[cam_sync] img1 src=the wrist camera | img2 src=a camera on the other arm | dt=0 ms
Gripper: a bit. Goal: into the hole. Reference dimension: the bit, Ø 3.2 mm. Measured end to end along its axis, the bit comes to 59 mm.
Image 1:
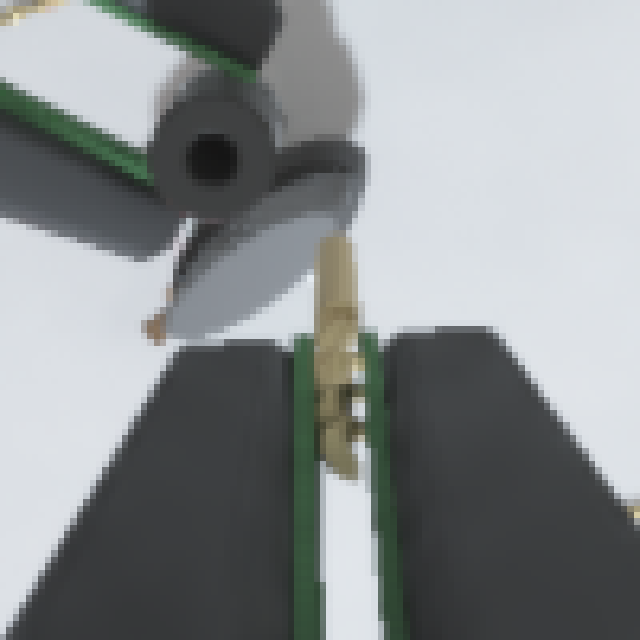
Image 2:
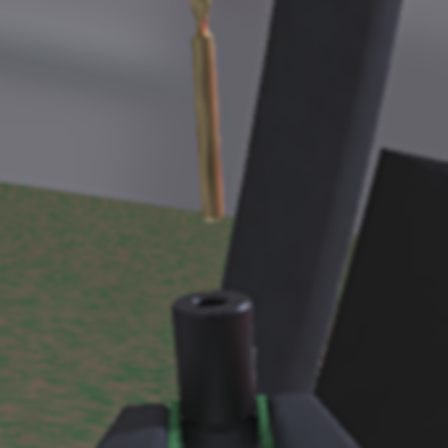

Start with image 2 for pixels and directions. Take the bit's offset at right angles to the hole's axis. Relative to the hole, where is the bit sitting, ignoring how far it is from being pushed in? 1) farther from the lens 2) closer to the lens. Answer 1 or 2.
1
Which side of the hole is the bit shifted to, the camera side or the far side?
The far side, 12.0 mm.
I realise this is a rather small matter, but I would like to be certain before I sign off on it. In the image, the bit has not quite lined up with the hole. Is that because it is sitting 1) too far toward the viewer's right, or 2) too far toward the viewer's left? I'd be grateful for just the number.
1
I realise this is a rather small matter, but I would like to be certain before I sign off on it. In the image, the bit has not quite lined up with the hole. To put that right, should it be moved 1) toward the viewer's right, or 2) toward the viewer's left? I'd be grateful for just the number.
2
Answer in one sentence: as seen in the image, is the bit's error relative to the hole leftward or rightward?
Its error is rightward.
